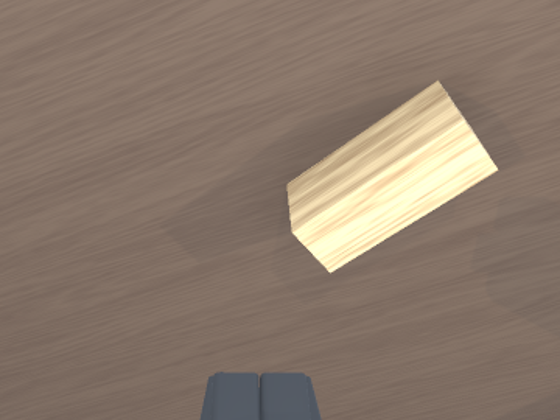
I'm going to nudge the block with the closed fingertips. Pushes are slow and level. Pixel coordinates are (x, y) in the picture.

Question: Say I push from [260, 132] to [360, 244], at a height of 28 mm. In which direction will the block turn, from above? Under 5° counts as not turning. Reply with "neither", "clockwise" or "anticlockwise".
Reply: anticlockwise
